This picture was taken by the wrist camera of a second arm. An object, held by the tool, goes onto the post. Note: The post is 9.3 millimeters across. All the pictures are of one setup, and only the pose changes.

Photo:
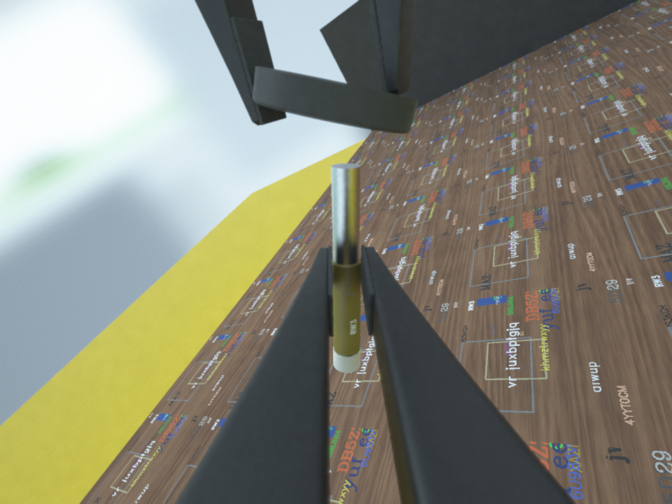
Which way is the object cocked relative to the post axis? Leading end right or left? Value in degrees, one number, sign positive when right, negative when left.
-11.8
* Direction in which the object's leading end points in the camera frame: [-0.19, 0.90, 0.39]
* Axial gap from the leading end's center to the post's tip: 14.6 mm

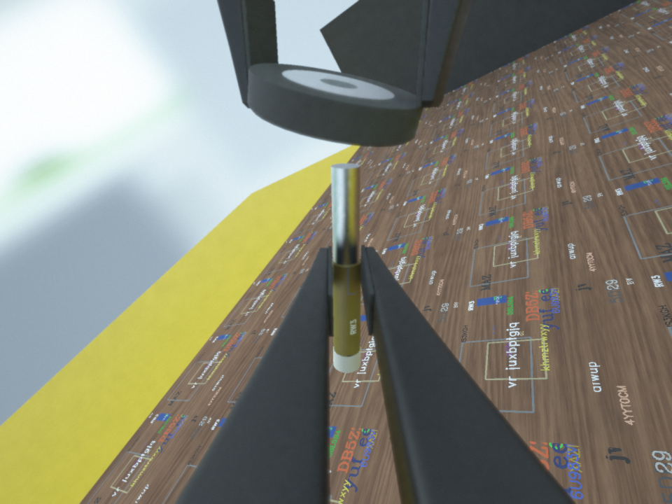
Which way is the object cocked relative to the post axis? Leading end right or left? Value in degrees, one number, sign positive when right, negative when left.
-11.5
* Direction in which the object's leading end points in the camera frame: [-0.18, 0.82, 0.54]
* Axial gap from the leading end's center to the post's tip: 14.7 mm
